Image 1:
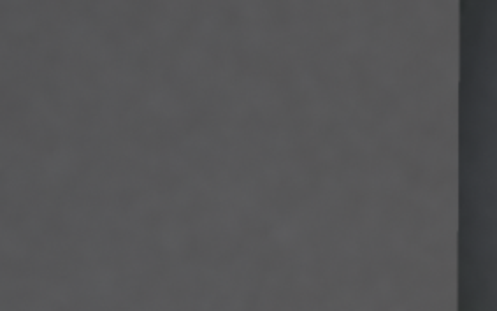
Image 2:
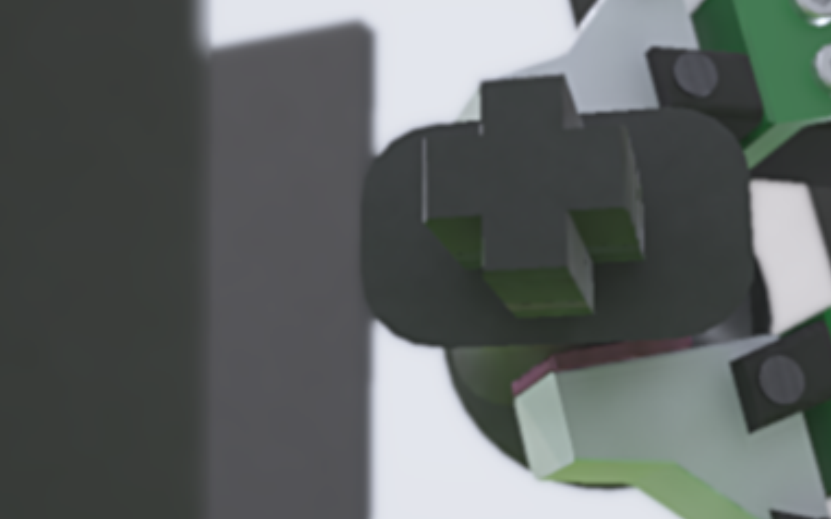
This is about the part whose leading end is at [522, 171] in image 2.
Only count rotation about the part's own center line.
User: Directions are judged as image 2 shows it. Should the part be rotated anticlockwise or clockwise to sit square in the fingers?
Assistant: anticlockwise

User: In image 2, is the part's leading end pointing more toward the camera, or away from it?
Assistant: toward

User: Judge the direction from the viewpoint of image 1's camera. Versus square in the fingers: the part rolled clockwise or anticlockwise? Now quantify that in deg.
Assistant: 12° anticlockwise
